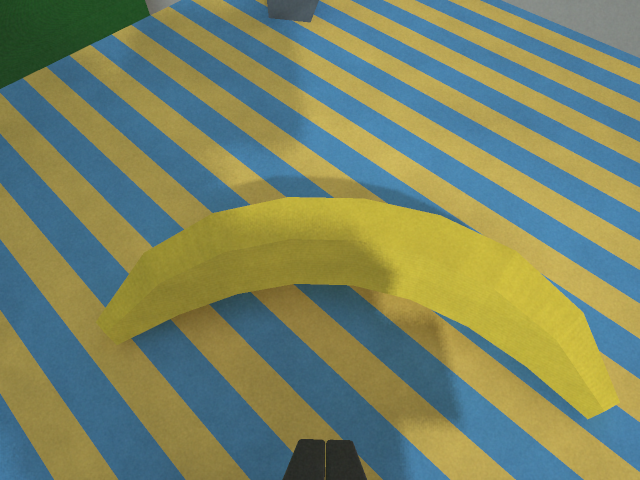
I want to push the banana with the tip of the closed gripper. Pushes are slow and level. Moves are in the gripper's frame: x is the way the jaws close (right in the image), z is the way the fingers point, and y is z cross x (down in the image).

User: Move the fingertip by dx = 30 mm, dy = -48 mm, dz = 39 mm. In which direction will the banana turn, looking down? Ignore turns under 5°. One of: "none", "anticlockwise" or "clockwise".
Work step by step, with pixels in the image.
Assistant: The push goes from (325, 458) to (426, 238).
In the image, it goes mostly up.
The center of mass is at (354, 269).
The push's line passes right of the center of mass.
Pushing up, right of the center of mass, turns it counterclockwise.
Answer: anticlockwise
